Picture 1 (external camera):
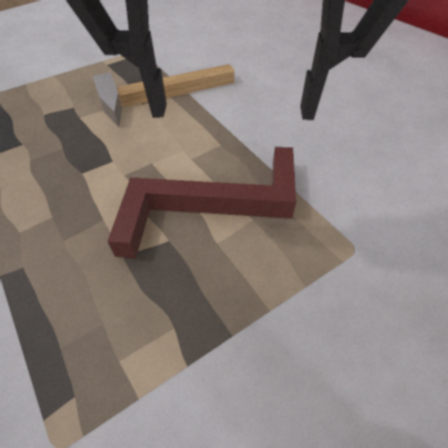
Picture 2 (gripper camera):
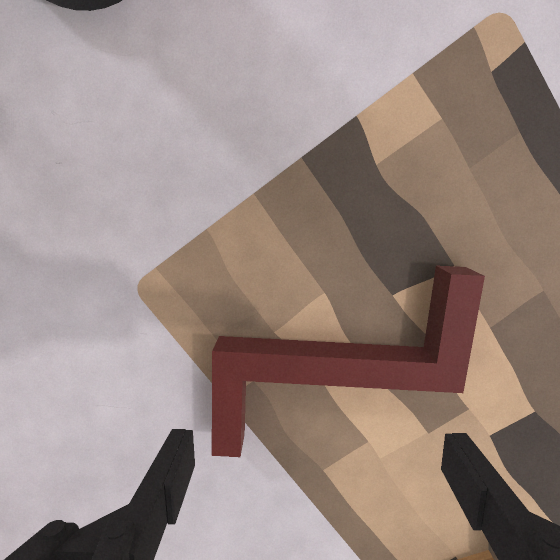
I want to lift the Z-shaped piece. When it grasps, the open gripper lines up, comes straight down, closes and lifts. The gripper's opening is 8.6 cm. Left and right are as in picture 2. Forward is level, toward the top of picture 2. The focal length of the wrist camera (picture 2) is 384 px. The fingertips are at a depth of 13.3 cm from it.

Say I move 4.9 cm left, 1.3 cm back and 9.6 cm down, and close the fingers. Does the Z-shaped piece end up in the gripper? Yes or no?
No

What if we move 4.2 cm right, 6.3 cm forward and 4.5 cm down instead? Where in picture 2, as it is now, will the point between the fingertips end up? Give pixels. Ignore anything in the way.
(414, 248)

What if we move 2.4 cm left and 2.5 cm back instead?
(249, 506)
